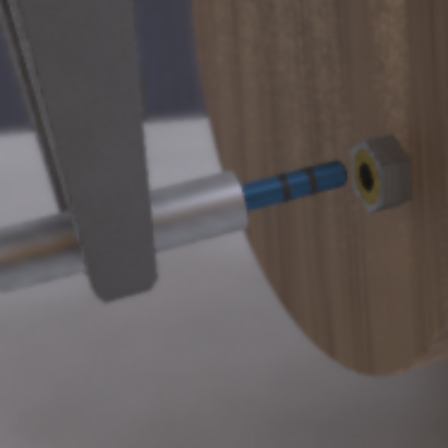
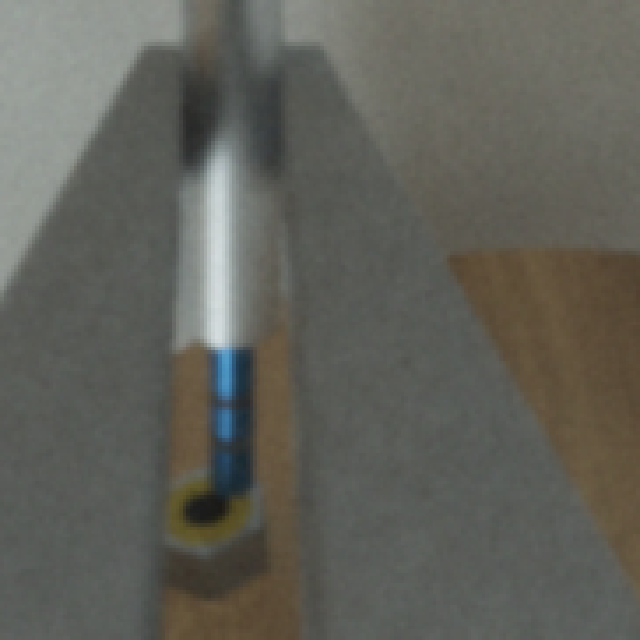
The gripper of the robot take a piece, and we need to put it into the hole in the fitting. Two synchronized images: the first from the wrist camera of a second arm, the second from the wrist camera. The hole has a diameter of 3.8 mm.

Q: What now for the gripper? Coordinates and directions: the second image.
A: Swing the piece's back end 7.3 degrees left and 4.4 degrees to the near side, pivoting on its leading end. Move the piece 2.2 mm left and 0.7 mm to the far side. Then guide it straight in.

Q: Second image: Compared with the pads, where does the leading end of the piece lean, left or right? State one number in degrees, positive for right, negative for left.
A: 0.0
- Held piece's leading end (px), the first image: [344, 172]
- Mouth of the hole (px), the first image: [366, 177]
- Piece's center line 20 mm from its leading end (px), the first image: [189, 212]
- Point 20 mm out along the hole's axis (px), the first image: [217, 209]
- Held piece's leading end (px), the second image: [232, 489]
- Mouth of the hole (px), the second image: [206, 509]
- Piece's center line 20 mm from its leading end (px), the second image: [232, 244]
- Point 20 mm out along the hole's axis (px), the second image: [173, 282]
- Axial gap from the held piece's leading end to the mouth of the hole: 2.0 mm
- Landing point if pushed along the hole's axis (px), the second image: [235, 511]
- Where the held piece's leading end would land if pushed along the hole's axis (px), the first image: [358, 169]

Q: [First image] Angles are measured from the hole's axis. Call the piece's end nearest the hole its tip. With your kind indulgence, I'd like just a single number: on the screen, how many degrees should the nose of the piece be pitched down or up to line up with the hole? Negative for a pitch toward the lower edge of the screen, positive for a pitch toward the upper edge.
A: -2.4°
